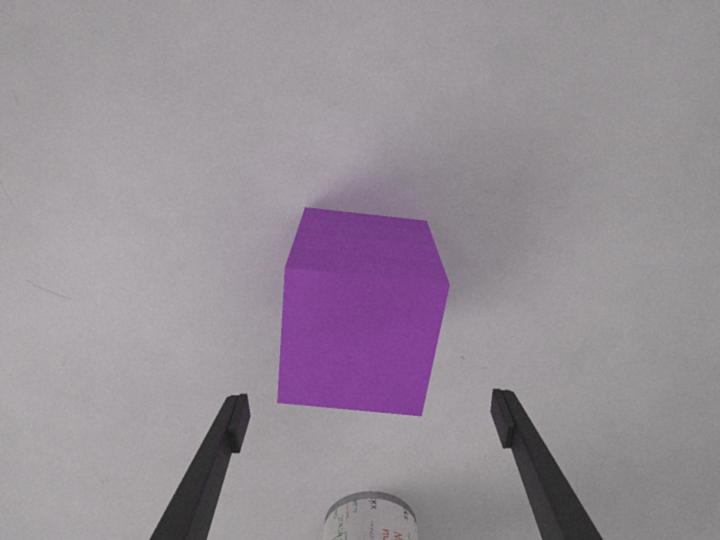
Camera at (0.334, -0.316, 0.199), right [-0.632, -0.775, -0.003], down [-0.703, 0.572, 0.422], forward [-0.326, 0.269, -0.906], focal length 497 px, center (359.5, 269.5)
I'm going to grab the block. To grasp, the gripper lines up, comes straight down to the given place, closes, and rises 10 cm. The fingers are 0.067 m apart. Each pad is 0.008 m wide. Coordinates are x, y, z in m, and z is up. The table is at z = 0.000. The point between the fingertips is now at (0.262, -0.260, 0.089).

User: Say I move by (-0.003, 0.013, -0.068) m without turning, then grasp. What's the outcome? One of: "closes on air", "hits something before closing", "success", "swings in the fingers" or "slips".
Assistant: success
